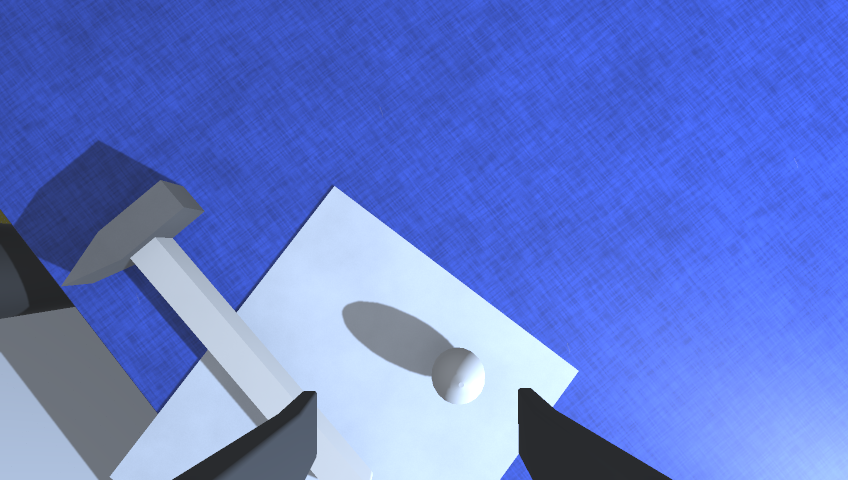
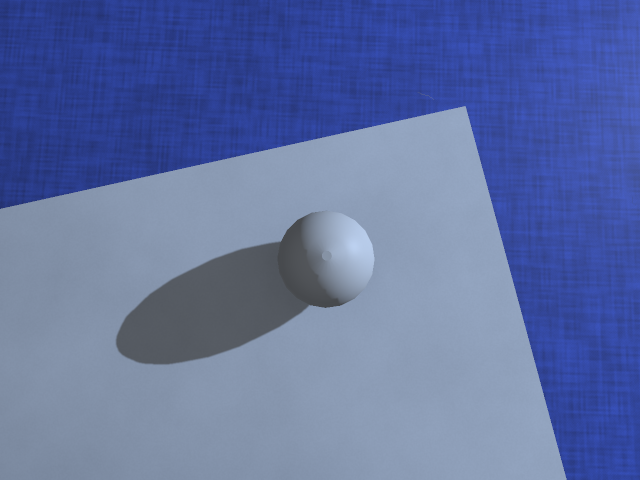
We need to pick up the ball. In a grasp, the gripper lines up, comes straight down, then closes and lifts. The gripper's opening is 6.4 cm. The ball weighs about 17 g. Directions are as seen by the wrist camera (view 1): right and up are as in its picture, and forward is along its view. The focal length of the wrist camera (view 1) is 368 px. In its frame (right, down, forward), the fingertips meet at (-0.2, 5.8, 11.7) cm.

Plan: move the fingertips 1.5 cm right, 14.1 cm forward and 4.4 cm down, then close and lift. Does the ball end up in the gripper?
Yes

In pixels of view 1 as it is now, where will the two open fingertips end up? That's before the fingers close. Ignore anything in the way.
(397, 387) and (488, 386)

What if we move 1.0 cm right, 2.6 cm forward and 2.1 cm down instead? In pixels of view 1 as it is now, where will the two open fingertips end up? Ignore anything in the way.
(362, 446) and (526, 443)

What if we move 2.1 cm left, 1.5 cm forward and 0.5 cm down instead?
(270, 416) and (449, 414)
